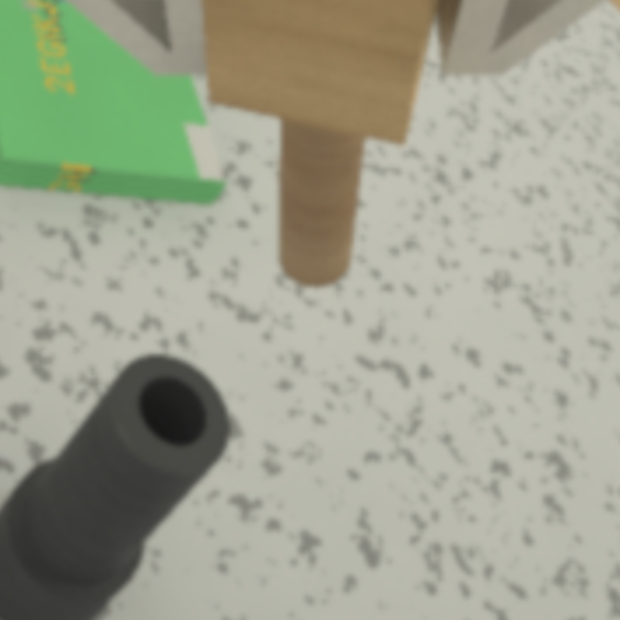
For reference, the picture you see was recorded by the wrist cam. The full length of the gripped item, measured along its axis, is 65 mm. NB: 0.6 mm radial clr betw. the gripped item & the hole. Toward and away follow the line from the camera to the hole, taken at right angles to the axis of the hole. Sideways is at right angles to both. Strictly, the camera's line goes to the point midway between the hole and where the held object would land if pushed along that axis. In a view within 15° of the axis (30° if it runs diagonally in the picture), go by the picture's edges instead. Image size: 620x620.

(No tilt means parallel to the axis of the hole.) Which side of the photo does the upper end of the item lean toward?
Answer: The left.
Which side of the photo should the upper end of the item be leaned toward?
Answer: The right.
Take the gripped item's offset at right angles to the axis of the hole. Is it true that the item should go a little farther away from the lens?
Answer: No
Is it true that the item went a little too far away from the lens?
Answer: Yes
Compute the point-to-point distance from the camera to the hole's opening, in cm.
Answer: 14.9 cm
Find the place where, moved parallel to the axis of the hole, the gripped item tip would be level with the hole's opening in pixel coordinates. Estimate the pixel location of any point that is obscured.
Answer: [189, 404]
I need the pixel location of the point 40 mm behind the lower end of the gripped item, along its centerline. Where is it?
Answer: [330, 19]
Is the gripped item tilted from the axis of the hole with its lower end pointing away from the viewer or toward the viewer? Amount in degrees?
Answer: Away, 26°
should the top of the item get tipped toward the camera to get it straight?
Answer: no
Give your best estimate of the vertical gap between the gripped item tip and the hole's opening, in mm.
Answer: 32 mm
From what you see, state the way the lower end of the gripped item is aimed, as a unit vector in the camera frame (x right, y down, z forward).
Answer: [0.00, 0.65, 0.76]
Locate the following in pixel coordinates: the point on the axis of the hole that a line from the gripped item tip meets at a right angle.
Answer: [297, 259]
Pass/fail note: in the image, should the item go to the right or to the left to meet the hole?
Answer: To the left
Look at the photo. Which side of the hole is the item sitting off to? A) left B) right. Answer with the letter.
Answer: B
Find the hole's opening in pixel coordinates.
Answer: [173, 410]
